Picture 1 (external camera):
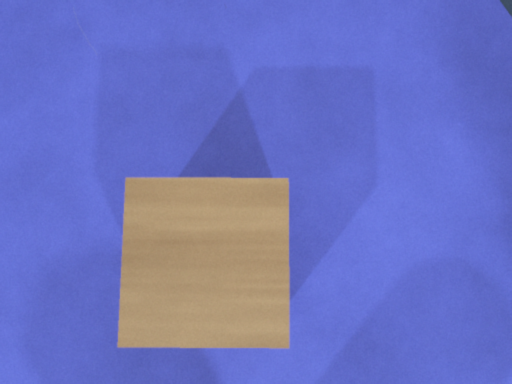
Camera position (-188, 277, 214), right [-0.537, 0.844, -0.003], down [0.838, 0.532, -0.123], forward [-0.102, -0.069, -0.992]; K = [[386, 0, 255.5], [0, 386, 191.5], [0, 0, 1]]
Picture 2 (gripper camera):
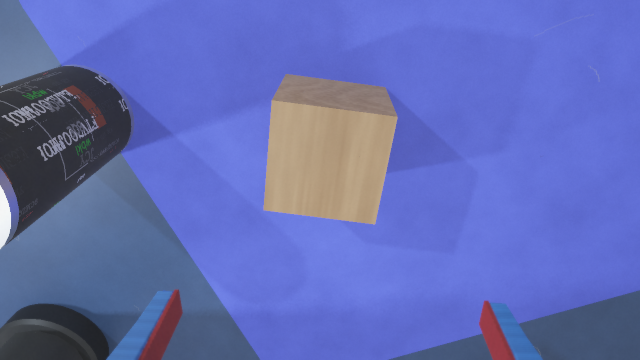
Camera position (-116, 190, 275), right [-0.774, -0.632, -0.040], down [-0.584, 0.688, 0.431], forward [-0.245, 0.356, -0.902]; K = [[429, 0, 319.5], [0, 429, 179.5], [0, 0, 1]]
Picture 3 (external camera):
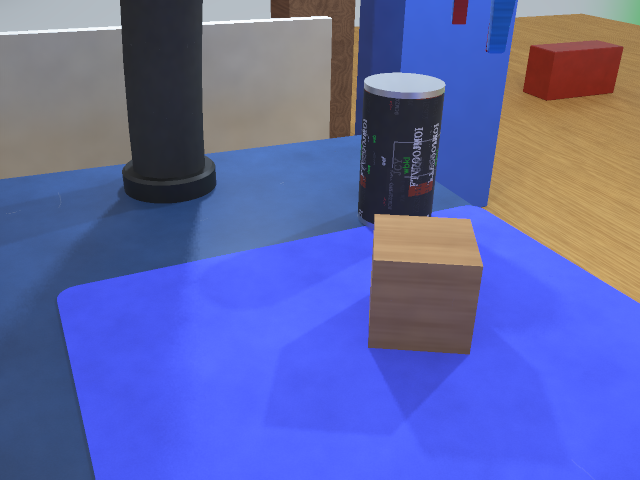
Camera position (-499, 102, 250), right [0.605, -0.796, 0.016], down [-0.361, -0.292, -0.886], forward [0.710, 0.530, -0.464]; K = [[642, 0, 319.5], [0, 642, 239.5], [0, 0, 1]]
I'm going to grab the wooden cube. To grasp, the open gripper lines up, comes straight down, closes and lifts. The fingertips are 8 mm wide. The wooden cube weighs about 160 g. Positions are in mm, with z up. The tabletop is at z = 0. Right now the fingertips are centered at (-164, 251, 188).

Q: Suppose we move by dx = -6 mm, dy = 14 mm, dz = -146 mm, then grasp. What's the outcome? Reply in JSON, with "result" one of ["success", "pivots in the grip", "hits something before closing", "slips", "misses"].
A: {"result": "success"}
